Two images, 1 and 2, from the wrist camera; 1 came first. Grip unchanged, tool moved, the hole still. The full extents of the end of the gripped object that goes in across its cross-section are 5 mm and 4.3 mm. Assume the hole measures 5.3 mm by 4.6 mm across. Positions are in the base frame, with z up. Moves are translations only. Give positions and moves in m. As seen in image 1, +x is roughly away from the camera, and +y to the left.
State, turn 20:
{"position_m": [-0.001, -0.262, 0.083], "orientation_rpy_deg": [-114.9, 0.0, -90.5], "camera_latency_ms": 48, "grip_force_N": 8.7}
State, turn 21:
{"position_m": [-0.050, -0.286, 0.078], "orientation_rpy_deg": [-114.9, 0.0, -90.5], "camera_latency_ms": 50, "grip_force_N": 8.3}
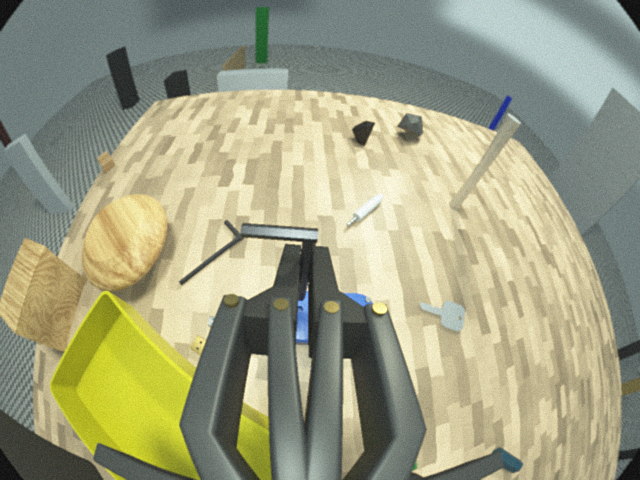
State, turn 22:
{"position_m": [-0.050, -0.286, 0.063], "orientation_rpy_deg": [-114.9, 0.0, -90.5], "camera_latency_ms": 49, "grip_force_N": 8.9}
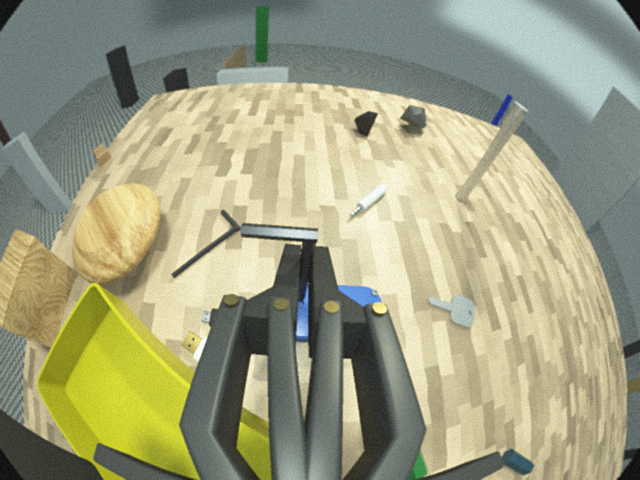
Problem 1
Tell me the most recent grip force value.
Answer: 8.9 N
